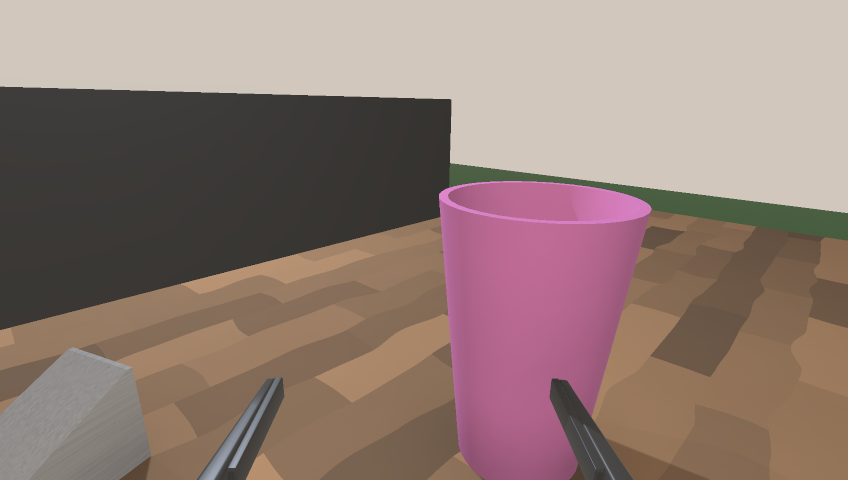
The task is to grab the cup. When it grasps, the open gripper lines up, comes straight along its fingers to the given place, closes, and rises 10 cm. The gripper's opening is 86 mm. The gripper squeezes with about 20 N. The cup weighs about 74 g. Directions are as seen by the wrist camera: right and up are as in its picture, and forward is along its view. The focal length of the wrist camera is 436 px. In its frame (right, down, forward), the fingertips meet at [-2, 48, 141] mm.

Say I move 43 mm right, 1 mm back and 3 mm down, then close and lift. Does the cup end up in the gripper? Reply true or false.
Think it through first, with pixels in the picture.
Open fingertips: [417, 395] and [684, 396]
Their height above the table: 56 mm
Way in: clear.
Between the pads: nothing. They close 9 mm short of it.
Answer: false
